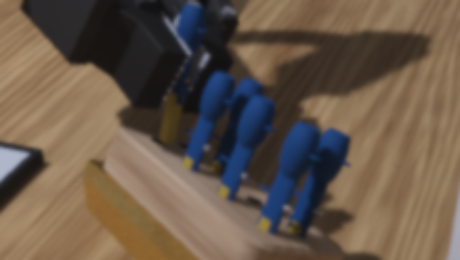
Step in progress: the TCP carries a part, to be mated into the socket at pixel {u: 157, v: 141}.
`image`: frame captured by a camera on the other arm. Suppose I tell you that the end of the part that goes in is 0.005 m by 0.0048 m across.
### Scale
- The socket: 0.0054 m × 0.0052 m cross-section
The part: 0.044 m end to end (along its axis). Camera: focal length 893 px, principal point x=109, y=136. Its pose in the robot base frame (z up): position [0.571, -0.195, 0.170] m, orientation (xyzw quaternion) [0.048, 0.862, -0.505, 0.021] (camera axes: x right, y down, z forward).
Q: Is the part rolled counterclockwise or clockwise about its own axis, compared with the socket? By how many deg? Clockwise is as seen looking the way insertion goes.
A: Can't tell exactly from this view: probably between 35 deg clockwise and 27 deg counterclockwise. A closer look or another angle would help.
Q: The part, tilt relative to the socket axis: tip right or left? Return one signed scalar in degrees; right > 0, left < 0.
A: 9
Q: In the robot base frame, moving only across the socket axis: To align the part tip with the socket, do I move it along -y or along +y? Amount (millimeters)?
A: 4.0 mm -y
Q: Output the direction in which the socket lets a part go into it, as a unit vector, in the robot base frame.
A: [0.42, 0.19, -0.89]
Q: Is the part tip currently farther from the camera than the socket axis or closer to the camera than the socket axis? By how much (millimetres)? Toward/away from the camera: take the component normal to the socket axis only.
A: Can't tell exactly from this view: probably between 7.0 mm closer and 4.0 mm farther. A closer look or another angle would help.
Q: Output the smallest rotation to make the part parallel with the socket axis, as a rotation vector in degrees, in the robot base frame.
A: [-2, -8, -3]
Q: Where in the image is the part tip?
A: x=166, y=141
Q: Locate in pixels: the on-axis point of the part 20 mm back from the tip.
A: x=179, y=81
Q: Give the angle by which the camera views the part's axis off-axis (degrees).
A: 76
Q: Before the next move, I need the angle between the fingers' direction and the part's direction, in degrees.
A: 66
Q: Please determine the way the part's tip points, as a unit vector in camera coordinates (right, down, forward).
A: [-0.19, 0.95, 0.25]
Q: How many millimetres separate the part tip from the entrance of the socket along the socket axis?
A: 2.0 mm
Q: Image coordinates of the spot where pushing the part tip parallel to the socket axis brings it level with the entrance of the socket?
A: x=164, y=147
